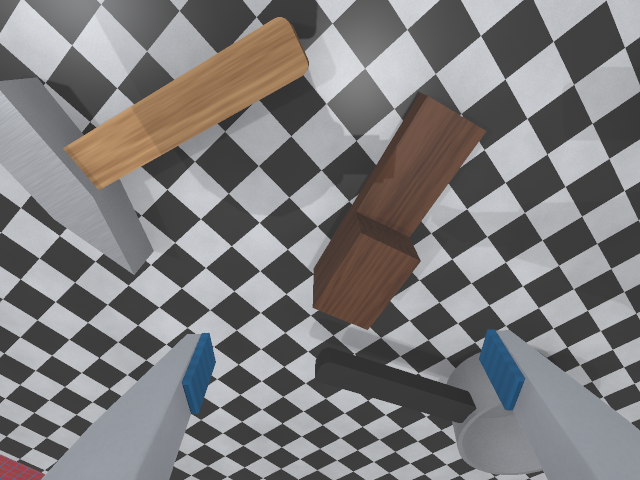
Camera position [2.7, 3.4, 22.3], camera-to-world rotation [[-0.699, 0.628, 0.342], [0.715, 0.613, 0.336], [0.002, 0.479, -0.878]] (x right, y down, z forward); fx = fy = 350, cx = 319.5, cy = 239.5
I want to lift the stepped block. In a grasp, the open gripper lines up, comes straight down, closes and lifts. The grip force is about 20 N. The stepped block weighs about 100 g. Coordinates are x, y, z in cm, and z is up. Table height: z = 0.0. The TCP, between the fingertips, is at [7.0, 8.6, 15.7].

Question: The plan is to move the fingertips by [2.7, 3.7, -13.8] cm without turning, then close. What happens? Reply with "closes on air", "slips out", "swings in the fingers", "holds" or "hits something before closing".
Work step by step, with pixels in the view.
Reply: Open fingertips: [290, 241] and [394, 240]
Their height above the table: 1.9 cm
Way in: a finger hits the stepped block at [403, 254].
Answer: hits something before closing

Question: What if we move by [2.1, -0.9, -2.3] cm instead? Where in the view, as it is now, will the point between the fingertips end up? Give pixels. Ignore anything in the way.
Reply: [276, 312]

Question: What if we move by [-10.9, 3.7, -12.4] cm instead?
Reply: [539, 83]

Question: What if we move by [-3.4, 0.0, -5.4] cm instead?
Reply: [404, 184]

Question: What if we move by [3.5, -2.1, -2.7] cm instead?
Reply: [225, 308]
